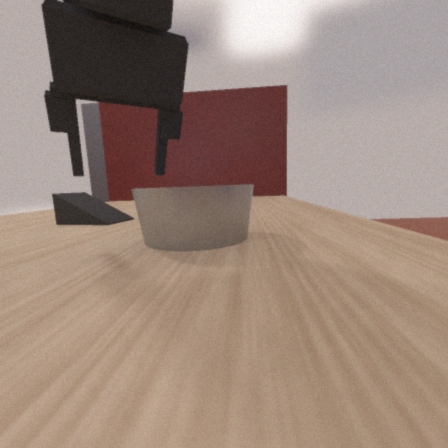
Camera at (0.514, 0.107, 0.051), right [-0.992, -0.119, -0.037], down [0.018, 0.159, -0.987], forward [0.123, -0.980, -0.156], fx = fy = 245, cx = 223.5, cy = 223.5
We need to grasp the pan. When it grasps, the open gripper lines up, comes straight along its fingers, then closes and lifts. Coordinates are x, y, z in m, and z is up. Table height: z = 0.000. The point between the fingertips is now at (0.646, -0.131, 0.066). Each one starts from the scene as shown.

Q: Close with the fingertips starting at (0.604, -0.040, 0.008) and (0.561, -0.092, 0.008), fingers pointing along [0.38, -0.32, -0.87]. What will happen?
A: A finger hits the pan on the way in.

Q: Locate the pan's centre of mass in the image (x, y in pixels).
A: (197, 216)

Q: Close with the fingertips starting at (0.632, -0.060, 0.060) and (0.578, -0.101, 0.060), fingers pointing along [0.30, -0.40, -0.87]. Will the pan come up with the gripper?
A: No

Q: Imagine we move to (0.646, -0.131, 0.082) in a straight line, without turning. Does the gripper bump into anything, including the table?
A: No.
